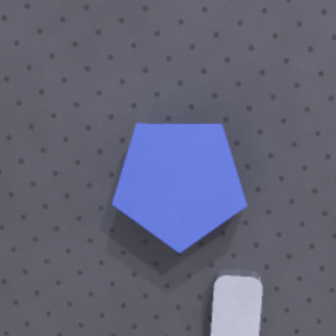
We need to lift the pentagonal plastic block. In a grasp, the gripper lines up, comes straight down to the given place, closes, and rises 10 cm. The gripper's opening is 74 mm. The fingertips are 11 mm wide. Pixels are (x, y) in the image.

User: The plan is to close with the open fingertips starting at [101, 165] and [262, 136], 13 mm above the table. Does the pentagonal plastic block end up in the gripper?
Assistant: Yes.
